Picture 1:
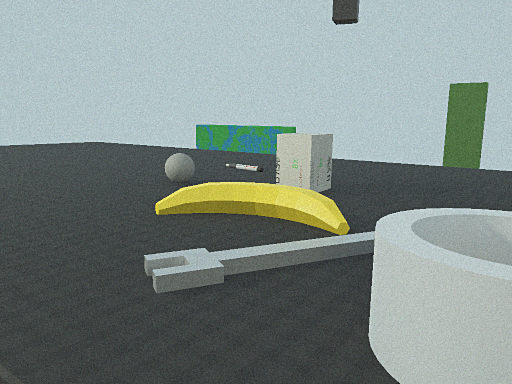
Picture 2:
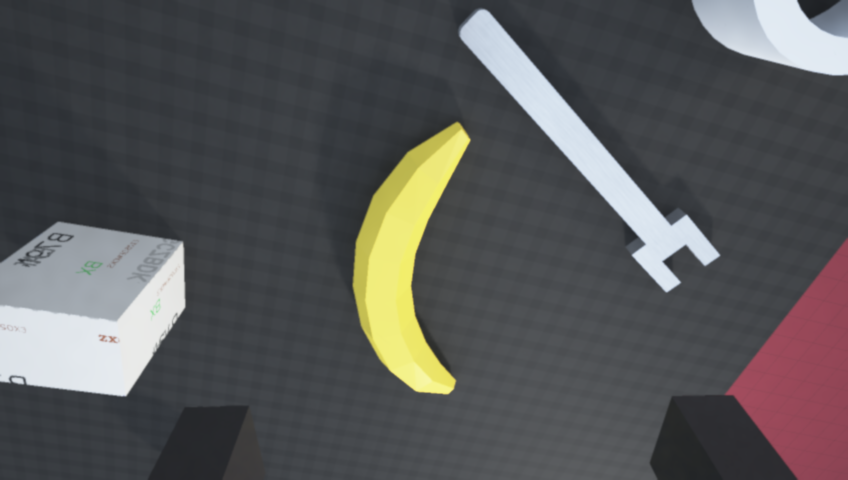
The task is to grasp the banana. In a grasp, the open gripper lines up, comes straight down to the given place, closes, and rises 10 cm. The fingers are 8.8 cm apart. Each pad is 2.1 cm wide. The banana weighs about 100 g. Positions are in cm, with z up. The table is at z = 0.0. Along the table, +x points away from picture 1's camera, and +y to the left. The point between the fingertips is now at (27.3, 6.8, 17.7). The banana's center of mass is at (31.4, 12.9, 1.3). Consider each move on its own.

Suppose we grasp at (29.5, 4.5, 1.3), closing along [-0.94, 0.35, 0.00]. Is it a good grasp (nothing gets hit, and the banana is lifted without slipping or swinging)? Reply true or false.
false

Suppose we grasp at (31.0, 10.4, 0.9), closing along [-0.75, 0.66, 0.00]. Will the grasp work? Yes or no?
Yes
